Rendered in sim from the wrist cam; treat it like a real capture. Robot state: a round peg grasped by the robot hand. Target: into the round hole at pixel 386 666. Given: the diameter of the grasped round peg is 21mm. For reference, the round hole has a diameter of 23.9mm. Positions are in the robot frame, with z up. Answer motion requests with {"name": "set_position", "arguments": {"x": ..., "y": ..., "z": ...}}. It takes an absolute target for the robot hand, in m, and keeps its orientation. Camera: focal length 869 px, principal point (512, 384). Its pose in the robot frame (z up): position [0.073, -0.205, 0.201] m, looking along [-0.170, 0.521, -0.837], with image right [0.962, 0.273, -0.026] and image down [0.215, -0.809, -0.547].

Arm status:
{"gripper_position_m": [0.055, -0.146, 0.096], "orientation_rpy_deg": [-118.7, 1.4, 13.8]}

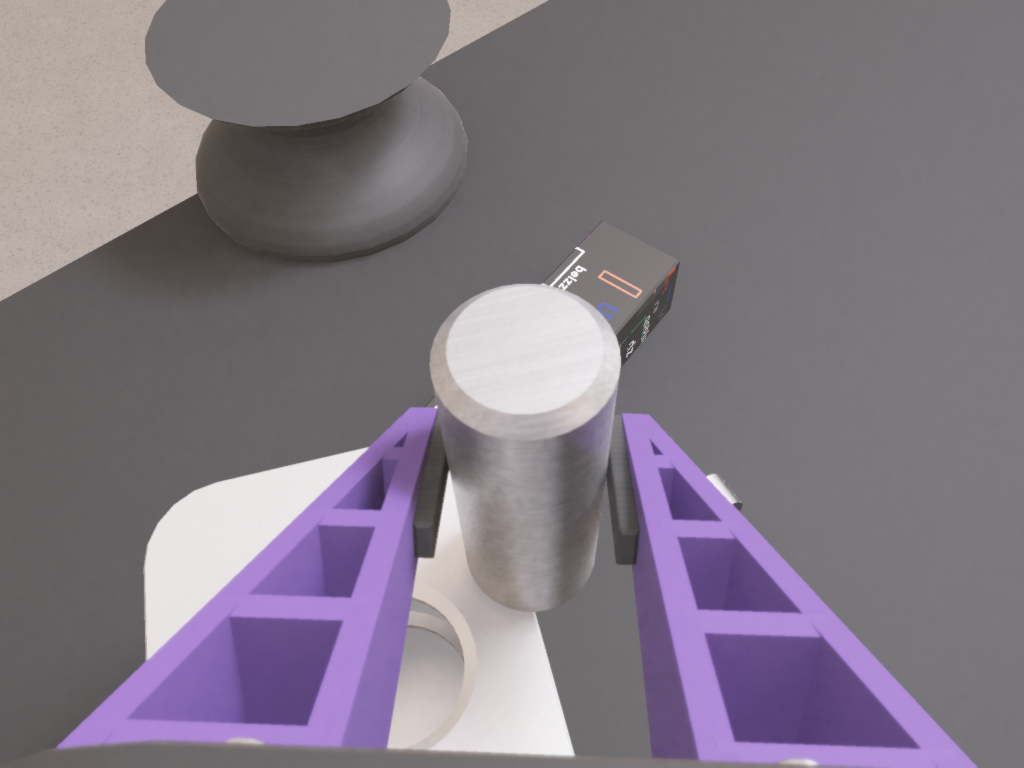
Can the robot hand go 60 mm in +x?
{"name": "set_position", "arguments": {"x": 0.115, "y": -0.146, "z": 0.096}}
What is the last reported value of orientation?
[-118.7, 1.4, 13.8]
